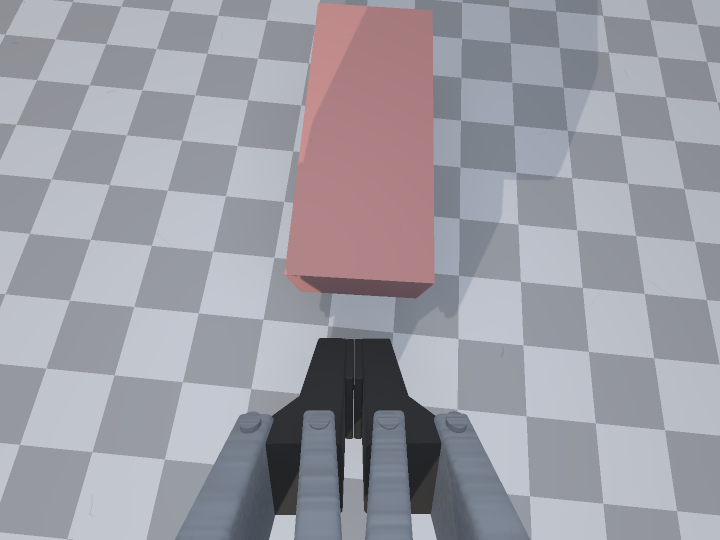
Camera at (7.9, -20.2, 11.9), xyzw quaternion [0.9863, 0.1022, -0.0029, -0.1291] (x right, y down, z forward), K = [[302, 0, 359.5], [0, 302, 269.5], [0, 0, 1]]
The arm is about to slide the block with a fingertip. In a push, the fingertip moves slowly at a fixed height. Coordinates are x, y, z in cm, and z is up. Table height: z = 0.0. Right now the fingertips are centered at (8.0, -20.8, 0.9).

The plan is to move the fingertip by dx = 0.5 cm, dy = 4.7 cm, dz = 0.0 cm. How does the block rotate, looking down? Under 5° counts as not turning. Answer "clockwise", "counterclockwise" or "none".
counterclockwise

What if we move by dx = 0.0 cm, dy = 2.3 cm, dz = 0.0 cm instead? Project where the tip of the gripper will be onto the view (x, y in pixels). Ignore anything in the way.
(367, 302)

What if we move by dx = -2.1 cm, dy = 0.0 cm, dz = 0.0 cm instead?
(295, 354)
